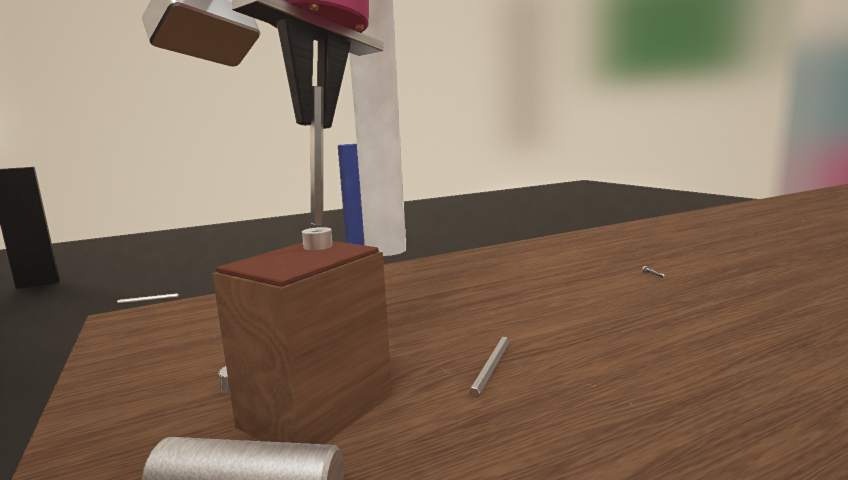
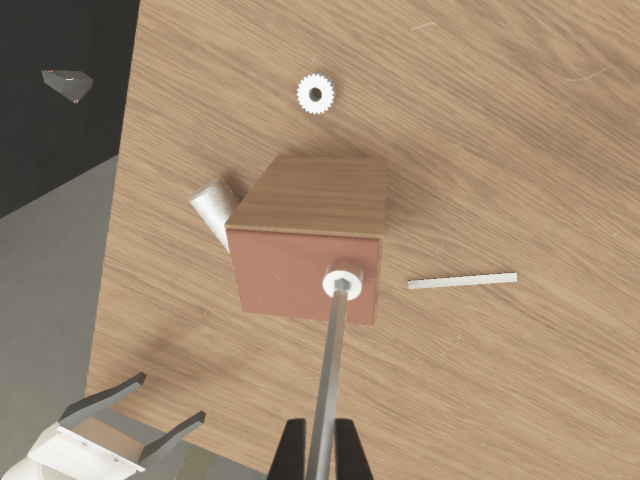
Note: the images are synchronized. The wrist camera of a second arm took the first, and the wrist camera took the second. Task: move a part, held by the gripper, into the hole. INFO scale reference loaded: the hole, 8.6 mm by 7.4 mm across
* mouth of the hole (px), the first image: [316, 230]
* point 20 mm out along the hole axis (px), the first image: [313, 198]
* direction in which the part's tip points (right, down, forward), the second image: [0.14, -0.64, 0.75]
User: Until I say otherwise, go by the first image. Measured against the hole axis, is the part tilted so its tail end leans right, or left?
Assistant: right
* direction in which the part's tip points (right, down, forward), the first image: [-0.05, 0.96, 0.26]
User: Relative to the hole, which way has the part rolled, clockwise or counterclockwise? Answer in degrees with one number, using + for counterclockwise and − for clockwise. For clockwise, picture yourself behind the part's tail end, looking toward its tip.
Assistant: -2
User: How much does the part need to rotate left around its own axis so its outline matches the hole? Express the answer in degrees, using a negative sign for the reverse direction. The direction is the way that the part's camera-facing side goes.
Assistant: -2
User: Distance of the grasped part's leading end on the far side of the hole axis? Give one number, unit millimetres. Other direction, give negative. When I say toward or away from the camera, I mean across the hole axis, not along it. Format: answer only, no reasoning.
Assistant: -0.6
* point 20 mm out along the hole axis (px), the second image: [336, 317]
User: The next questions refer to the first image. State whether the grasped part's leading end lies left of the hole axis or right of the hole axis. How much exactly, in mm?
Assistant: 0.6 mm right
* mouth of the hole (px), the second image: [342, 286]
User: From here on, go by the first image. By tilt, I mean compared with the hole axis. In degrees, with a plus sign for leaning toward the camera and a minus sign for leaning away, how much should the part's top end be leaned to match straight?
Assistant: -3°
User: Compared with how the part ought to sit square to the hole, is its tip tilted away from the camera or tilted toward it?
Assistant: Away from the camera
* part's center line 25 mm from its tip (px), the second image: [335, 339]
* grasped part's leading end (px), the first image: [316, 223]
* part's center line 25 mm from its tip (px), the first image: [316, 183]
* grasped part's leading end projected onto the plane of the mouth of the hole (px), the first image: [317, 230]
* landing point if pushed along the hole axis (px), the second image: [342, 287]
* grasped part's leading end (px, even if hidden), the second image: [340, 293]
